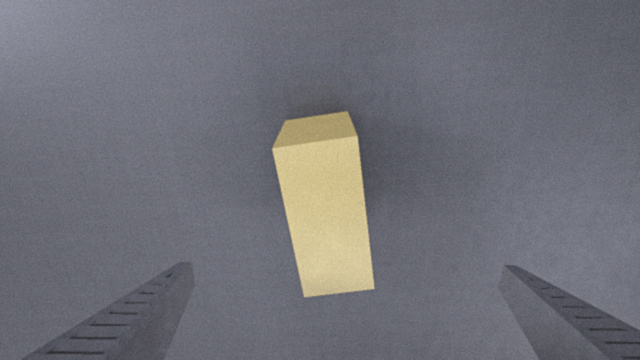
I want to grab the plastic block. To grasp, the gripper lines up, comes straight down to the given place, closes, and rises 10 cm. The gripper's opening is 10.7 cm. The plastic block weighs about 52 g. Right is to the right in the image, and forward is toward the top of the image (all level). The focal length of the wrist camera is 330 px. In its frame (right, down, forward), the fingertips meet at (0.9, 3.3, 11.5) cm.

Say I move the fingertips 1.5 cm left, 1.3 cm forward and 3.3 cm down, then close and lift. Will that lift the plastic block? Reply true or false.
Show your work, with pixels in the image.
Open fingertips: (180, 198) and (432, 200)
Their height above the table: 0.8 cm
Way in: clear.
The fingers overlap it by 3.1 cm from their tips.
Width at the pads: 2.5 cm
Once gripped, the pads press on it head-on.
Weight: about 52 g
Center of mass: (326, 199), 0.6 cm horizontally from the middle of where it's gripped
The pads can hold that.
Answer: true
